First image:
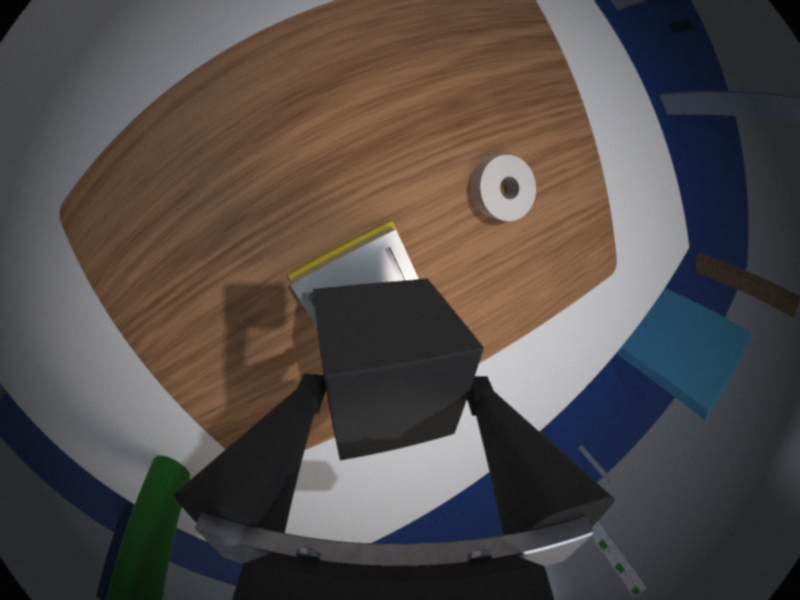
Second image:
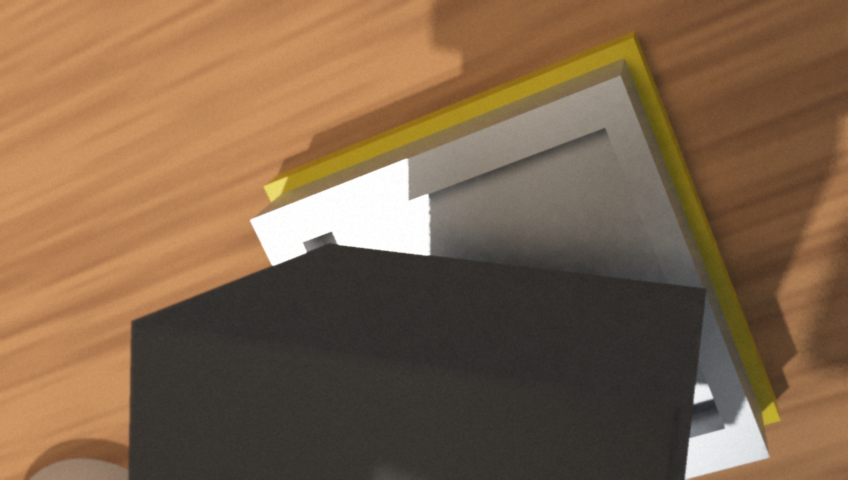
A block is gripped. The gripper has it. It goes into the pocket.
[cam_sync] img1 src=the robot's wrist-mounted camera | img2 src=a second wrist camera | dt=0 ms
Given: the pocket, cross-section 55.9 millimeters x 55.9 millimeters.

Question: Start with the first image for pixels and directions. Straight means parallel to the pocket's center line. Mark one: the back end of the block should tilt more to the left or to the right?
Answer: left
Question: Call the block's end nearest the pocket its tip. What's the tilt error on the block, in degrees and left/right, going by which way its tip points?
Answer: 2° left
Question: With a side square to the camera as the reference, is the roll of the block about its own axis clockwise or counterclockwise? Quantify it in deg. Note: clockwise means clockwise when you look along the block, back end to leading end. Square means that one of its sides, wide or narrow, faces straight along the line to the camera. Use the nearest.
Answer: 17° clockwise
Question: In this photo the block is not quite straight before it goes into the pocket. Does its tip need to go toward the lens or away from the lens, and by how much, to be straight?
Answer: Away from the lens, 11°
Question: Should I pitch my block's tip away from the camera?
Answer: Yes.
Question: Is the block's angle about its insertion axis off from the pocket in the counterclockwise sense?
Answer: No.
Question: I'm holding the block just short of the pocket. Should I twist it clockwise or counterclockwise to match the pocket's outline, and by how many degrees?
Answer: Counterclockwise, 25 degrees.
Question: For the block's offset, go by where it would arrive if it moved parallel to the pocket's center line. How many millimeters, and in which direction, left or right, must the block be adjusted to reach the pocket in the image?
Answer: 1.8 mm, right
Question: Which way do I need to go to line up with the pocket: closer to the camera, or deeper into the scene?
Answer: Deeper into the scene.
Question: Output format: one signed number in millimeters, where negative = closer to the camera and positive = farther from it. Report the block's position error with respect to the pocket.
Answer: -2.9
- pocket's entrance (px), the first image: (368, 308)
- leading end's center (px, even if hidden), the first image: (371, 329)
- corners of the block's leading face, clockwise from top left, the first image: (314, 289), (425, 278), (415, 359), (324, 373)
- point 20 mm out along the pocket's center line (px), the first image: (372, 322)
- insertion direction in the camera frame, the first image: [-0.22, -0.36, 0.91]
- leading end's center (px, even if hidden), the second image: (494, 446)
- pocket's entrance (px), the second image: (510, 334)
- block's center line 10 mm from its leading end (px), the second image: (477, 470)
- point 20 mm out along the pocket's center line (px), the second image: (492, 387)
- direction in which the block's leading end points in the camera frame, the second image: [0.29, -0.15, 0.95]
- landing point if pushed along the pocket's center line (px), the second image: (523, 347)
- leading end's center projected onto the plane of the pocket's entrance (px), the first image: (363, 304)
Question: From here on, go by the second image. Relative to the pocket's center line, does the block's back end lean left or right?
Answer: left
